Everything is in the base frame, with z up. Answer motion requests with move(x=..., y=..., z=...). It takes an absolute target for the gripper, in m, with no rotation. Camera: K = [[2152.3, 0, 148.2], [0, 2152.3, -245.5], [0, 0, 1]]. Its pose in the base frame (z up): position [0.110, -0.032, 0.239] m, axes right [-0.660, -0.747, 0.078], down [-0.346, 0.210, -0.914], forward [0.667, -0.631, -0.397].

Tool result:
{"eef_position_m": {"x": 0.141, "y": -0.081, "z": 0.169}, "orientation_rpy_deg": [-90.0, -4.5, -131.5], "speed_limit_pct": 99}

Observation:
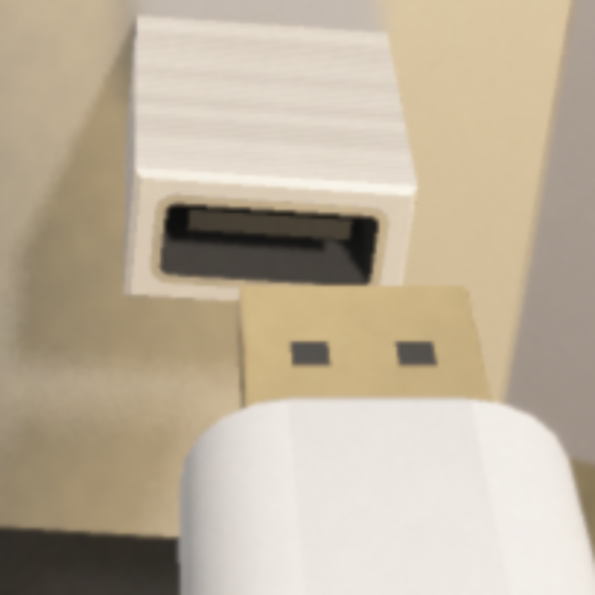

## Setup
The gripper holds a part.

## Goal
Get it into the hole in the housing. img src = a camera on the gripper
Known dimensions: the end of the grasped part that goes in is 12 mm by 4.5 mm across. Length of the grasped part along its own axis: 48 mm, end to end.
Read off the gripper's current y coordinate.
-0.081 m

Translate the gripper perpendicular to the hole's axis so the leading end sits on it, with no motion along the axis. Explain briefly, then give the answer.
Now at {"x": 0.141, "y": -0.081, "z": 0.169}
Move by {"x": 0.002, "y": 0.002, "z": -0.006}
x: 0.141 + 0.002 = 0.143
y: -0.081 + 0.002 = -0.079
z: 0.169 - 0.006 = 0.163
So: move(x=0.143, y=-0.079, z=0.163)
